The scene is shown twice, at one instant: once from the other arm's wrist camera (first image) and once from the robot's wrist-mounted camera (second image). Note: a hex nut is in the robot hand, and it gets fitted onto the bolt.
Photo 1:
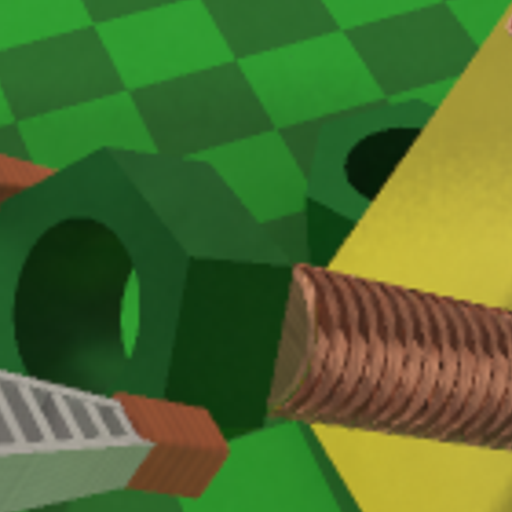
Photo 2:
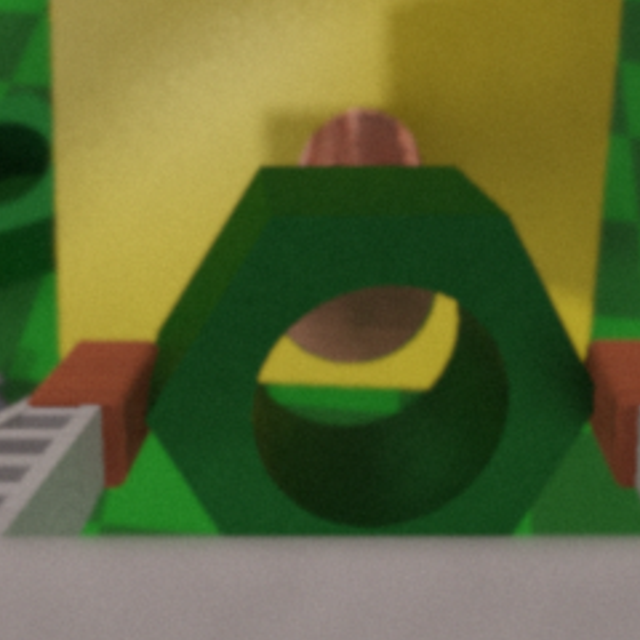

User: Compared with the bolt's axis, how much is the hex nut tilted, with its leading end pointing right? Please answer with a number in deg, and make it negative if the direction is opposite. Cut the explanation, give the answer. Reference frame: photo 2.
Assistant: -10

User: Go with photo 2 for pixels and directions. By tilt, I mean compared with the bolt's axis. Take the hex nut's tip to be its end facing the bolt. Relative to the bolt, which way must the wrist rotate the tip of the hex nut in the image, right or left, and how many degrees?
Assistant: Right, 10 degrees

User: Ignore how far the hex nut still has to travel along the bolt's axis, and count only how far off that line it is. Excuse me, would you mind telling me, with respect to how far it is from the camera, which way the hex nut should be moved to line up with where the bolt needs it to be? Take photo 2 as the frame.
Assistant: Farther from the camera

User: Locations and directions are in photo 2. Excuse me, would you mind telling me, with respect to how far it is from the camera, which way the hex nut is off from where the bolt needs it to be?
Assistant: Too near the camera

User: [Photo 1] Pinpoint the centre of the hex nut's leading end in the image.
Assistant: x=182, y=316

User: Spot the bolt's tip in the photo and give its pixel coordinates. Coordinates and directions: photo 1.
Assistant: x=260, y=335

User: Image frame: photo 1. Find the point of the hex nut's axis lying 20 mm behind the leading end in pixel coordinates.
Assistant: x=76, y=310

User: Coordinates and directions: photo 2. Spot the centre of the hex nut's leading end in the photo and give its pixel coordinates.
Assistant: x=352, y=325

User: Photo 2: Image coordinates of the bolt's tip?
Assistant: x=351, y=286

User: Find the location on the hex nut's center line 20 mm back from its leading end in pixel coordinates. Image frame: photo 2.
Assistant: x=383, y=407

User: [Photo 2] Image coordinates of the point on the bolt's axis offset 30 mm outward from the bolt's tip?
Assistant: x=341, y=394

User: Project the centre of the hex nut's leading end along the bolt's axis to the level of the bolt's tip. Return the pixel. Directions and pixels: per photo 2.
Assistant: x=356, y=277

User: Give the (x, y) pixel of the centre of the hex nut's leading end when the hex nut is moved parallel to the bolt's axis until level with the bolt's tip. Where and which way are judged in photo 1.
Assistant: x=265, y=332
